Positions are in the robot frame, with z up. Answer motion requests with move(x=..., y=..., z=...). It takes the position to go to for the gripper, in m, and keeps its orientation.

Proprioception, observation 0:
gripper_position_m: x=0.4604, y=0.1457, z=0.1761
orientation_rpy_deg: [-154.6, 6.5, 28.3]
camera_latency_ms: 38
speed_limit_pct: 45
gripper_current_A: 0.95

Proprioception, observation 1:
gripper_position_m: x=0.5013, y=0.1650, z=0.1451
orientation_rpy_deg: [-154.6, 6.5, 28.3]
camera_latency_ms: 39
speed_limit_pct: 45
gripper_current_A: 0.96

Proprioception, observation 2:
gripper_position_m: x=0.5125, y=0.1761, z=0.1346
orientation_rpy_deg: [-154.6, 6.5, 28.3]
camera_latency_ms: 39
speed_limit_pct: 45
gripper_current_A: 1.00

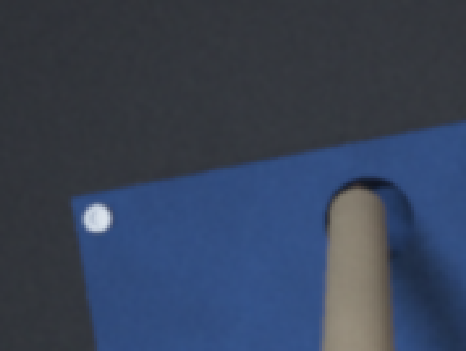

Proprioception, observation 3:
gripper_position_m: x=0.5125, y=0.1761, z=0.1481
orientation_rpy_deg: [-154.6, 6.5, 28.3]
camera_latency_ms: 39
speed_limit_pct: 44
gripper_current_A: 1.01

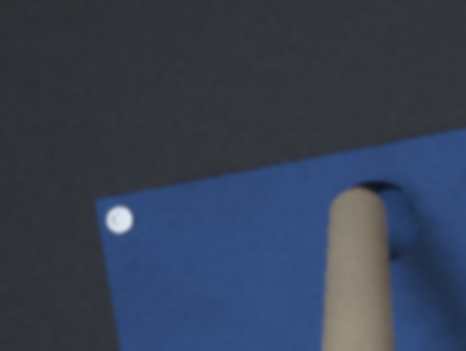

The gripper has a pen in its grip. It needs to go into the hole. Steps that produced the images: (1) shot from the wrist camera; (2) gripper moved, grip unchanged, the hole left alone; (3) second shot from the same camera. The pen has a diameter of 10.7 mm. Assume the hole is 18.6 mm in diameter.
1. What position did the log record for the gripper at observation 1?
x=0.5013, y=0.1650, z=0.1451

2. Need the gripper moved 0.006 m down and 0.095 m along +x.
move(x=0.6075, y=0.1761, z=0.1421)
